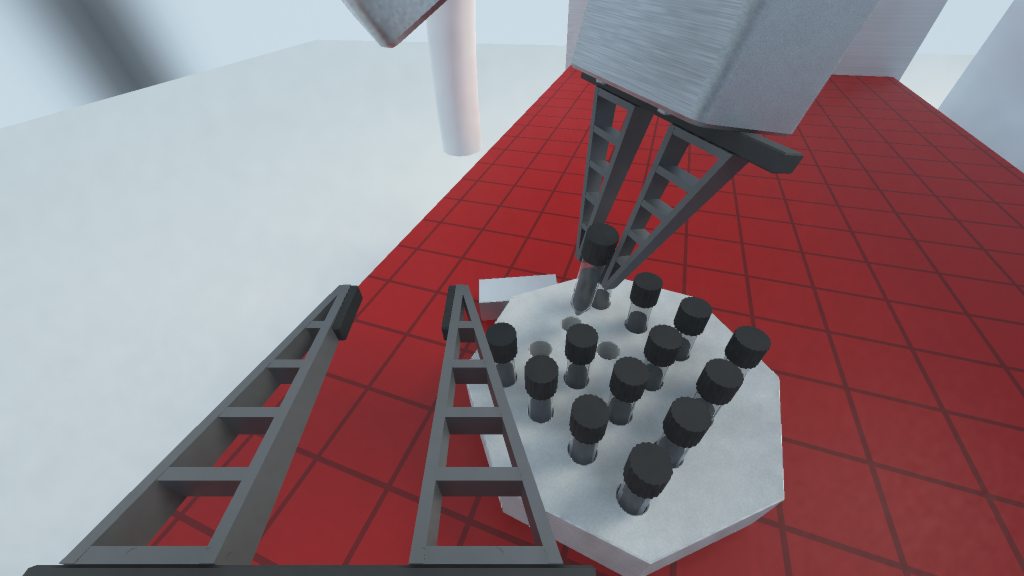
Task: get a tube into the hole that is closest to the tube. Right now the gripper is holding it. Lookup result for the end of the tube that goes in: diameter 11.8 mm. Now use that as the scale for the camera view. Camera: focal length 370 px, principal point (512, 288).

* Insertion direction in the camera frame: [0.04, 0.73, 0.68]
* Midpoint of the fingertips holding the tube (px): (594, 271)
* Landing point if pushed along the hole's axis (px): (576, 325)
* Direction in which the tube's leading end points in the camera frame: [-0.04, 0.61, 0.79]
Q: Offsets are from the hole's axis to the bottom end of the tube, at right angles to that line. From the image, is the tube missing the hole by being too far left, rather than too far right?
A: No
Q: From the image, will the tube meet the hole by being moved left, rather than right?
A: Yes
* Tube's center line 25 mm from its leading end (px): (586, 287)
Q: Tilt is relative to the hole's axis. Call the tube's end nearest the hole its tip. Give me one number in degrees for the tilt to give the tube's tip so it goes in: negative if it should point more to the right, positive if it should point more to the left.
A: -6°
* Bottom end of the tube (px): (577, 313)
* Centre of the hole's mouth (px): (571, 324)
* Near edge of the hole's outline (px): (570, 332)
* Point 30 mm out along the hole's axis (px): (575, 288)
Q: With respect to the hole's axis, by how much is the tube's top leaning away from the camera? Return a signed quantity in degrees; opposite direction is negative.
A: -8
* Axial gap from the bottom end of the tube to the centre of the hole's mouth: 1.0 cm
